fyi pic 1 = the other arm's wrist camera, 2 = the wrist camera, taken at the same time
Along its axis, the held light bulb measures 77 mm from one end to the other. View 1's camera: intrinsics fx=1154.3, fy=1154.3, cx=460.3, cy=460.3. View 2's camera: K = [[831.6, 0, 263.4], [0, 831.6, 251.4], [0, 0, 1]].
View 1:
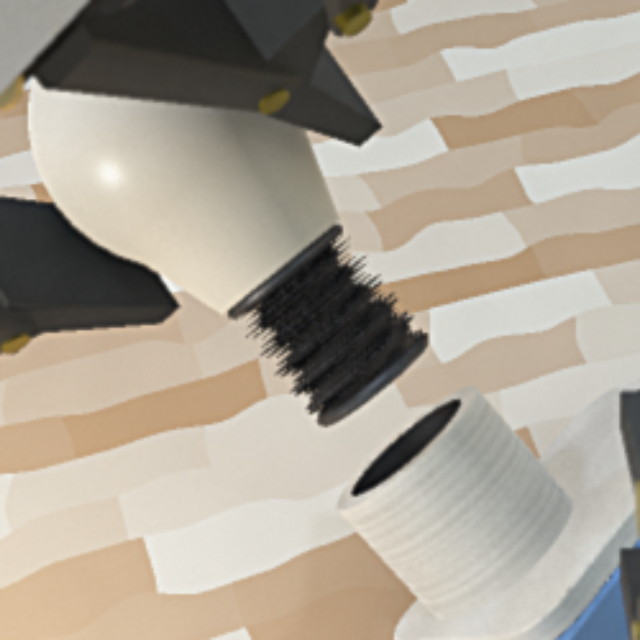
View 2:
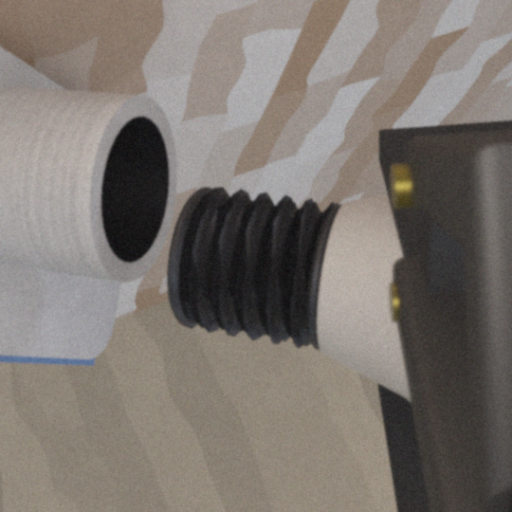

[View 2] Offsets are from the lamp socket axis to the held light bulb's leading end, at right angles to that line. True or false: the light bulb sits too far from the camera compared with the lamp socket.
False
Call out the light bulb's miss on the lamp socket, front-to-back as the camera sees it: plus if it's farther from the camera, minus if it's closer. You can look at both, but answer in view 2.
-2.9 mm
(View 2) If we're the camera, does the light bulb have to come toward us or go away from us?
away from us
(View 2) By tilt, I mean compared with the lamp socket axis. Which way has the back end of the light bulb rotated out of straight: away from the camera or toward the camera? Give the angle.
Away from the camera, 1.8°
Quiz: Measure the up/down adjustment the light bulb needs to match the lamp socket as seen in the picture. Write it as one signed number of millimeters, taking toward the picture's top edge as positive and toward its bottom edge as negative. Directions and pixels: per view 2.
+10.6 mm
